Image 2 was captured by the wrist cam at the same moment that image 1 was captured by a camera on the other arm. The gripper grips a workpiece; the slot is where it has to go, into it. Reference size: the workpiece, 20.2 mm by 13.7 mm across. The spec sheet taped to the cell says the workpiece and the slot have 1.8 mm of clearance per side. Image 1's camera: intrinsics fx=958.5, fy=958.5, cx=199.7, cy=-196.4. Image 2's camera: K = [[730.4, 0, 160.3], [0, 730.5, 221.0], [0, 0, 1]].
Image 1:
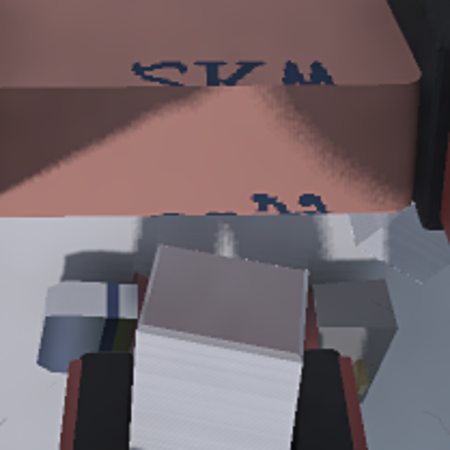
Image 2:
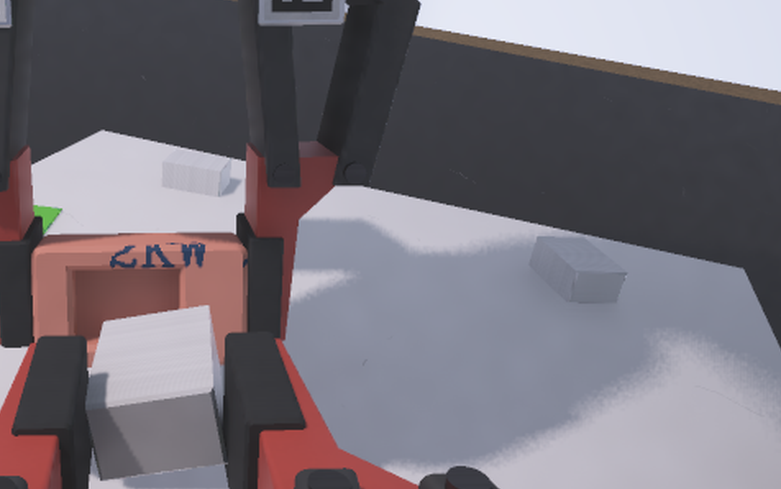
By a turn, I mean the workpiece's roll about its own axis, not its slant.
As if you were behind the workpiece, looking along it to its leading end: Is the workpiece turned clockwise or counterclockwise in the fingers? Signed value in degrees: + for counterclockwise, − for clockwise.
10
